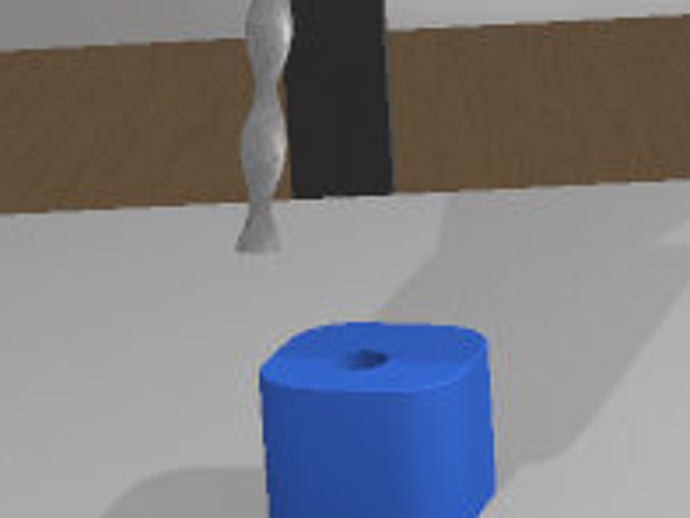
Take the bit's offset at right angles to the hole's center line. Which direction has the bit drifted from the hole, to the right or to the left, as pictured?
It has drifted to the left.
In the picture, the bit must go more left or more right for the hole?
More right
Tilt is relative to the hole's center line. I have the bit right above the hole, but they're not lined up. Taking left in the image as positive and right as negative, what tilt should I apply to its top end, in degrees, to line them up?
7°
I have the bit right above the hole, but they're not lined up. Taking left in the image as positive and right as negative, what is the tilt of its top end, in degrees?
-7°
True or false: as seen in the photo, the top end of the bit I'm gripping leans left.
False
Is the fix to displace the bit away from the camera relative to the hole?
No
